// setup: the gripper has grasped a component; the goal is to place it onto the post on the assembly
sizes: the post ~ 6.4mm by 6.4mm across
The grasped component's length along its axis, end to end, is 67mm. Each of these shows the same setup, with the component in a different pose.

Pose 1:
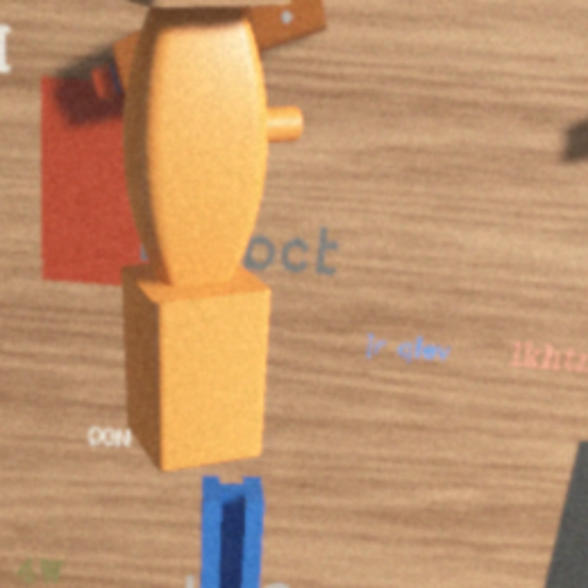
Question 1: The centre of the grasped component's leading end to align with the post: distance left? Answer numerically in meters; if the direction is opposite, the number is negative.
-0.0043

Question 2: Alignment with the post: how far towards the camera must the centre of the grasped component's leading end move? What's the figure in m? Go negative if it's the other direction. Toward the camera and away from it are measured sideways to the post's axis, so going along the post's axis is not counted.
-0.0018

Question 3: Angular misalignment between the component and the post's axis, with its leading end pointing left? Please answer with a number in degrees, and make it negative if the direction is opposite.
0

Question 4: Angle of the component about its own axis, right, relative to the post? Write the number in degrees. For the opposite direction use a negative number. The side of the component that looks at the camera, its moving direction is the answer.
20

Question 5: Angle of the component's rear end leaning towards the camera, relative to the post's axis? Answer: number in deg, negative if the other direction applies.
4

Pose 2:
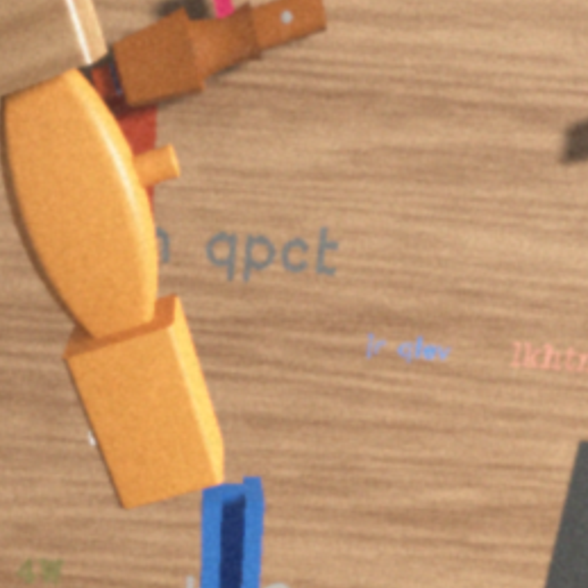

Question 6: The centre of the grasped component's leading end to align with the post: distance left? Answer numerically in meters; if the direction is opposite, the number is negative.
-0.0063

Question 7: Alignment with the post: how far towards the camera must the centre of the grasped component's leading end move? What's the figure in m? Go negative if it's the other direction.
-0.0010

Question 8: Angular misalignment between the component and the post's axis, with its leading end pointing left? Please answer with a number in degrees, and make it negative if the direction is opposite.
-18

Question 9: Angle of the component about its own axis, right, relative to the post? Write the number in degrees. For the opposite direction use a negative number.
-1

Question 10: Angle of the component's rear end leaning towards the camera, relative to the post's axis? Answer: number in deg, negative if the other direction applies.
2

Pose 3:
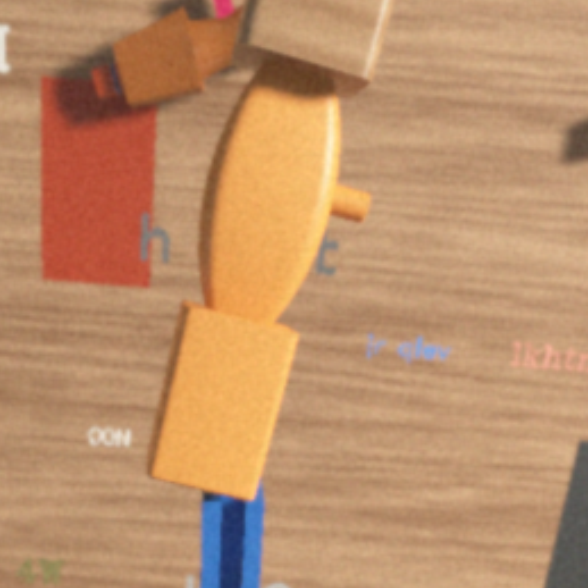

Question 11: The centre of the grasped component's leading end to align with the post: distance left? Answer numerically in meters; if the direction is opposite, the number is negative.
-0.0037

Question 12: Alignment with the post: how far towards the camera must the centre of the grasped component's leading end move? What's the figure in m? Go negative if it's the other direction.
-0.0026

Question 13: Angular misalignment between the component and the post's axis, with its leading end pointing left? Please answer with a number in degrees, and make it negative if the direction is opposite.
13

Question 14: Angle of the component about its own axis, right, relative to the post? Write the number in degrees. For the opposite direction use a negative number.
1

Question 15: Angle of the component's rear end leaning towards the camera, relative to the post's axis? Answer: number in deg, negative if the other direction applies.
-12

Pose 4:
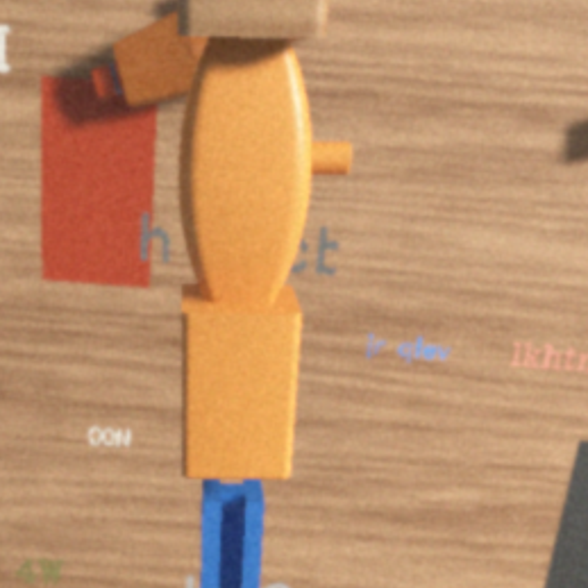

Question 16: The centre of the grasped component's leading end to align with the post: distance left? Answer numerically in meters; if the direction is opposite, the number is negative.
0.0000

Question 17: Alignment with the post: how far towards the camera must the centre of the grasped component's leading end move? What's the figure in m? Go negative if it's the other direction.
0.0000

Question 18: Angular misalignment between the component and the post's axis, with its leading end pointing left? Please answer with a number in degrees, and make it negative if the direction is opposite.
0

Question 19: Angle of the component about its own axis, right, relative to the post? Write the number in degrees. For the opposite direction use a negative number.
0

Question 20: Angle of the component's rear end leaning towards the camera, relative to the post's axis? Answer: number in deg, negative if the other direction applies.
0

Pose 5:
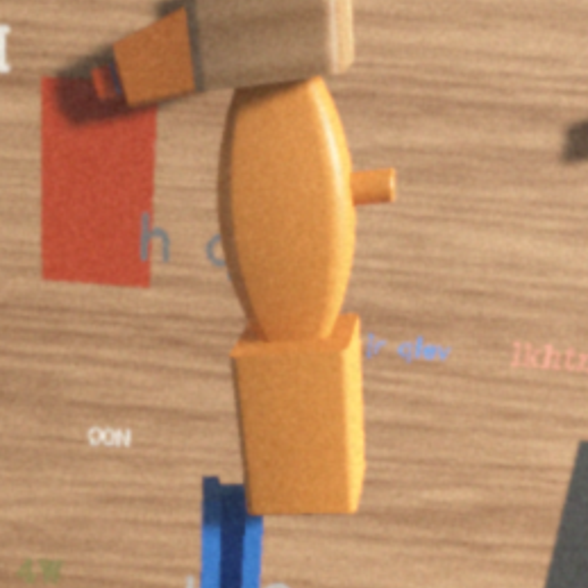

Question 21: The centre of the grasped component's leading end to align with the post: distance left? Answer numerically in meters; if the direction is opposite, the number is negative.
0.0079

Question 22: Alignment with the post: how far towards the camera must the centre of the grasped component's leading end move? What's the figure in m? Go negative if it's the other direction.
-0.0022

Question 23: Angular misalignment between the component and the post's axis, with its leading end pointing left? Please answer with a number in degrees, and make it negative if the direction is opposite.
-8

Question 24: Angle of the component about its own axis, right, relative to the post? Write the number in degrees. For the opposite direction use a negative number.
-13

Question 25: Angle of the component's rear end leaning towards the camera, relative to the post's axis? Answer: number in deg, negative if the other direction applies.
1

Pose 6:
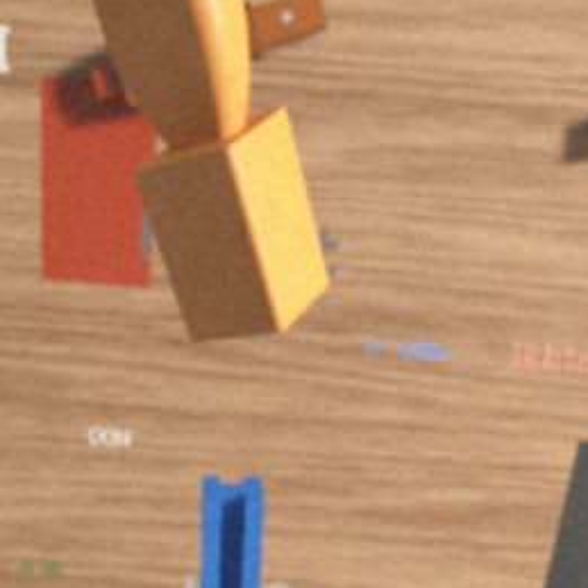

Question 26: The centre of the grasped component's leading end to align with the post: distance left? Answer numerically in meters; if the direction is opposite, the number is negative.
0.0021

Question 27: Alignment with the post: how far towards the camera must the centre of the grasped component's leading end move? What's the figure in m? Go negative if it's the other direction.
0.0026

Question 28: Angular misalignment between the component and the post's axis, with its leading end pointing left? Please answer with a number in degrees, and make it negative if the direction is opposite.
-19

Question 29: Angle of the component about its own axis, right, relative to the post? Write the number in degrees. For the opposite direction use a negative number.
-32

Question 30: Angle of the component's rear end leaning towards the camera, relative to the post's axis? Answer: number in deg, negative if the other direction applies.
4

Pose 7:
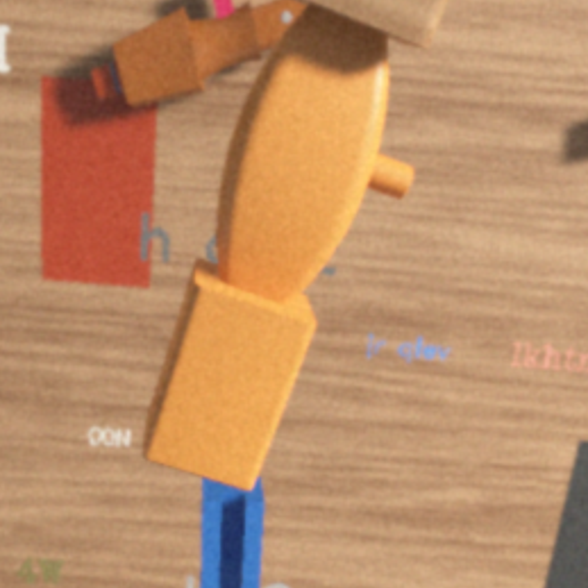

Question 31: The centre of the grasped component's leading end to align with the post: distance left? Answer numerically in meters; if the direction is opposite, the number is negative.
-0.0037

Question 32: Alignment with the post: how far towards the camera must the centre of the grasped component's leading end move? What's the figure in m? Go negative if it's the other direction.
-0.0062

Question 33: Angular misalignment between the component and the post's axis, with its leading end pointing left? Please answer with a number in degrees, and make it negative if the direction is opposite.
18

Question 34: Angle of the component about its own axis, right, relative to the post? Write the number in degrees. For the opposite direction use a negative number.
-1

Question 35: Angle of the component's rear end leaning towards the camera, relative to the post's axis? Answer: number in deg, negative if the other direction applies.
-1

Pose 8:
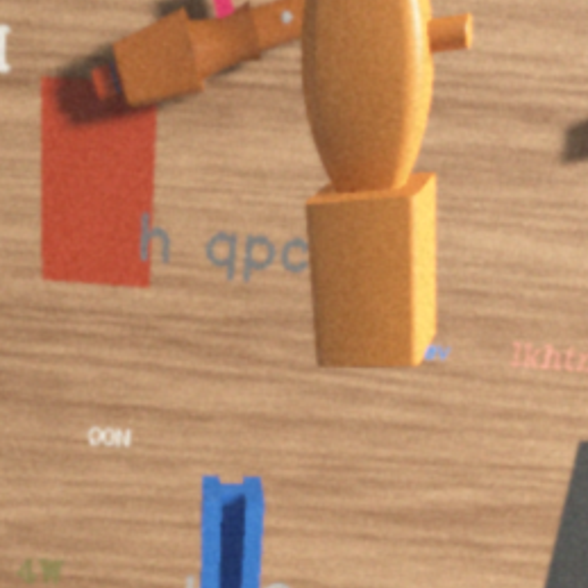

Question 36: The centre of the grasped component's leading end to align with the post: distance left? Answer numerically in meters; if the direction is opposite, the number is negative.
0.0143

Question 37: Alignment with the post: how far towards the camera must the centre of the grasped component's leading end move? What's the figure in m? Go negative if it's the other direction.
0.0116

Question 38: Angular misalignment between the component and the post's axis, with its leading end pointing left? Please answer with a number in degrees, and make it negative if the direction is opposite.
-9

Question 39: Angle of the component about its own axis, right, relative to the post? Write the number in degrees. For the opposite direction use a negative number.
-21

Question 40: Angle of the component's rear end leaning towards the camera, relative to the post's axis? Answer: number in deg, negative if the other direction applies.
2
